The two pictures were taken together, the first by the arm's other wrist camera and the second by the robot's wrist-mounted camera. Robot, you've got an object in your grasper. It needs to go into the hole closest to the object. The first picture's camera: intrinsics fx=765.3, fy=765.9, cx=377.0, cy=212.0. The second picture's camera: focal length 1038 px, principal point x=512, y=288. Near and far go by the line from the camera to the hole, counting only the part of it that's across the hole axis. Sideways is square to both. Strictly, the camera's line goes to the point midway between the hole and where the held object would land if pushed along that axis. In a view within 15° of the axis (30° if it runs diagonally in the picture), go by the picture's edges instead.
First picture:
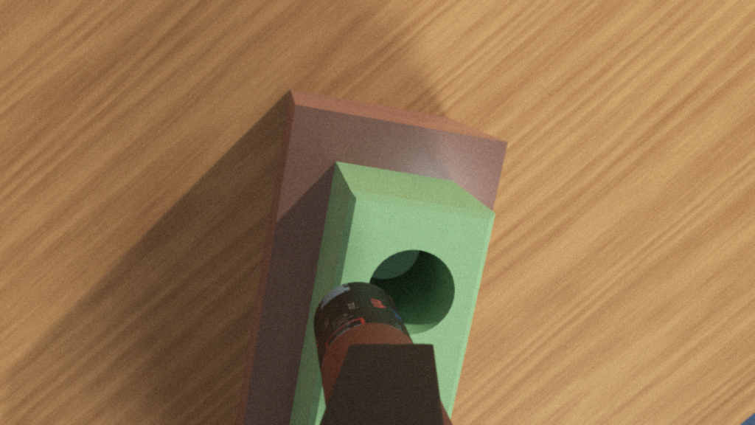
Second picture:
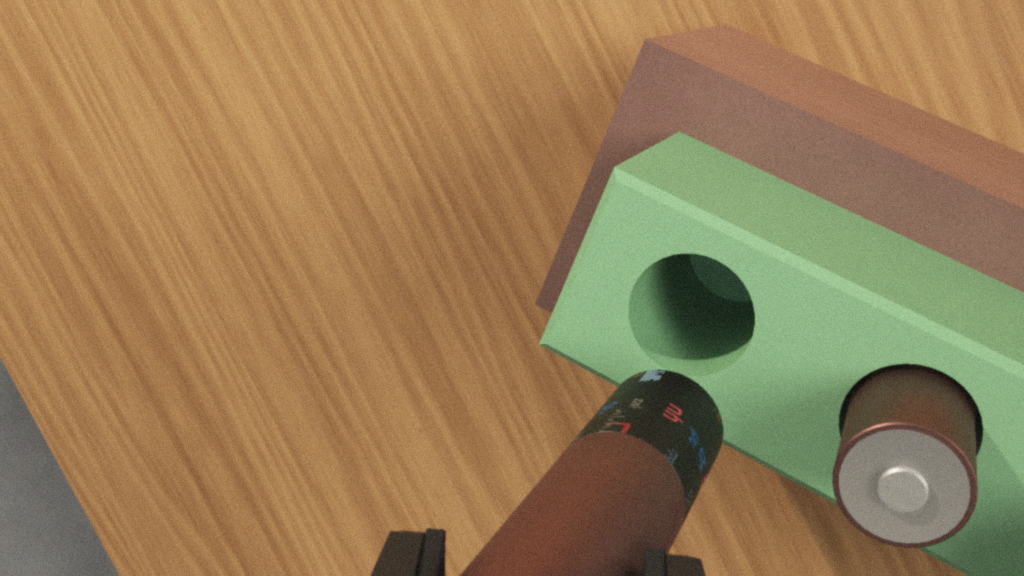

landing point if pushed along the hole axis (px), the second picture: x=682, y=397
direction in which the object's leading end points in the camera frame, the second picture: [0.38, -0.26, 0.89]
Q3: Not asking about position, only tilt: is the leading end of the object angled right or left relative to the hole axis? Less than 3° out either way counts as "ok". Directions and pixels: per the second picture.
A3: ok
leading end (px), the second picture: x=664, y=425
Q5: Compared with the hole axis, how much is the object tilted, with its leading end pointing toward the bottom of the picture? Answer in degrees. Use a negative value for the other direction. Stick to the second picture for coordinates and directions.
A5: 0
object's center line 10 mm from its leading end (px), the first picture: x=361, y=339
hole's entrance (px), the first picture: x=411, y=292
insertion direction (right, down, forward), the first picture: [-0.13, -0.21, 0.97]
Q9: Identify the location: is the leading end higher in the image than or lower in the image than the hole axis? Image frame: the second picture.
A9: lower
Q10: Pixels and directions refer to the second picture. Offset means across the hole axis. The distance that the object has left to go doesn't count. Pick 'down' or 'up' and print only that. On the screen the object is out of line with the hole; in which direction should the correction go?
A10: up
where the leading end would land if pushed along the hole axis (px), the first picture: x=350, y=304
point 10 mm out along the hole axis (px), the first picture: x=419, y=306
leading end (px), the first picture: x=356, y=322
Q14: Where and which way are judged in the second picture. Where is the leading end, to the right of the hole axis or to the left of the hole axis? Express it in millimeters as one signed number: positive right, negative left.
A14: -0.6
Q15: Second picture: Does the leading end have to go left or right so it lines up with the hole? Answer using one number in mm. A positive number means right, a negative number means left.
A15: 0.6
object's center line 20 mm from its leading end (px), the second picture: x=628, y=479
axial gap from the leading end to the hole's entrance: 11.9 mm
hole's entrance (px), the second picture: x=690, y=315
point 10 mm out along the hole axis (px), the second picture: x=675, y=334
